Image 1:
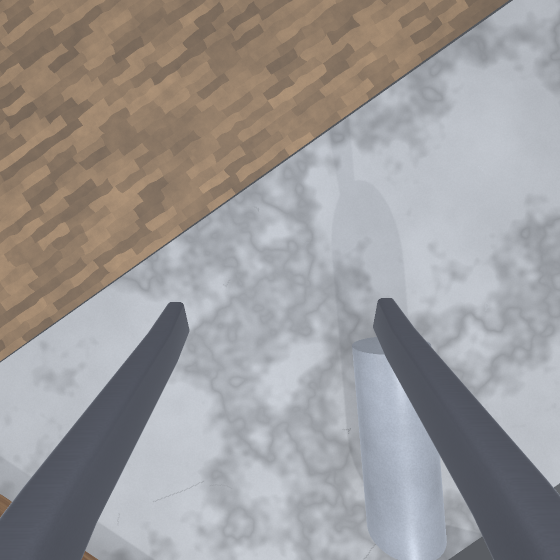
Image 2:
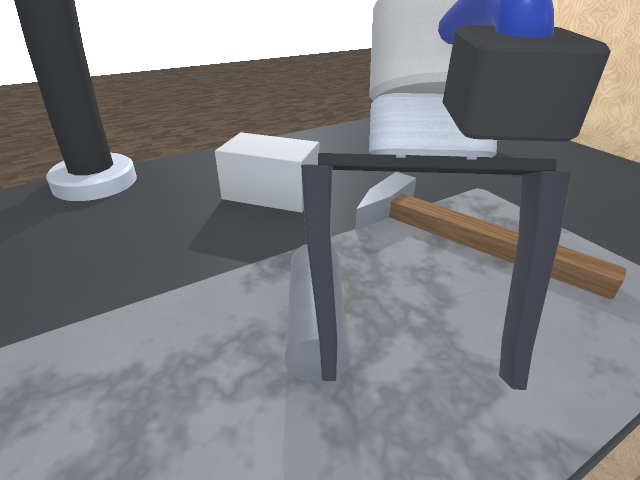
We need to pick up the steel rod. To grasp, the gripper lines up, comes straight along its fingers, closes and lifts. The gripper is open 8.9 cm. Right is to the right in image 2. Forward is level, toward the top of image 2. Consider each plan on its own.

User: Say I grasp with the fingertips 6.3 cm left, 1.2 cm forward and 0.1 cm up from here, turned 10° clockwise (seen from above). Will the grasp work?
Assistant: No.

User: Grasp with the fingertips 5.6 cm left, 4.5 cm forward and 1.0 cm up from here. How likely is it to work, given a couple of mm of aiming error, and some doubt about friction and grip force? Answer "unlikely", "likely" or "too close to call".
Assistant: unlikely

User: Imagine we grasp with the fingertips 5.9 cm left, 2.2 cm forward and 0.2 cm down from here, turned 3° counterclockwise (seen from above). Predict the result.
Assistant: It slips out of the fingers as they lift.
